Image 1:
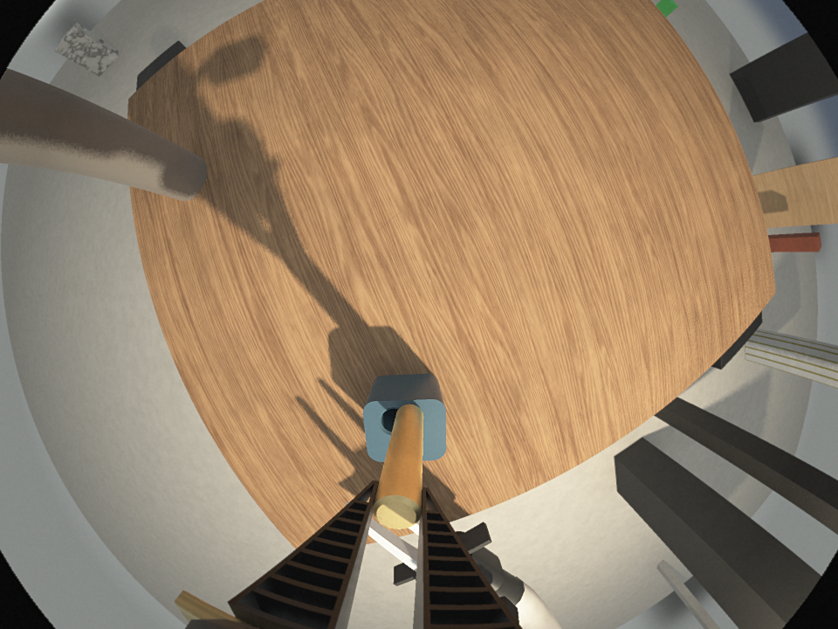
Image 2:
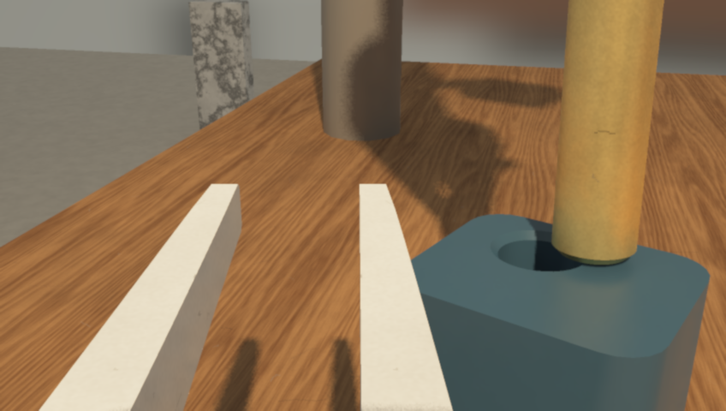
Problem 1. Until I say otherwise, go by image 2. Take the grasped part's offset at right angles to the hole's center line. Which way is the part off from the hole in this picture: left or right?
right
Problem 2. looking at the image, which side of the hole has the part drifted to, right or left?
right
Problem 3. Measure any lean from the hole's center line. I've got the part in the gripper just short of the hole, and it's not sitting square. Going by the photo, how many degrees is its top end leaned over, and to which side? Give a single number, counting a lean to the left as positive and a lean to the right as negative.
1.5°
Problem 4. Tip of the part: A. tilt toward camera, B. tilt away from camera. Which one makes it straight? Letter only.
B
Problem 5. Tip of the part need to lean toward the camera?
No
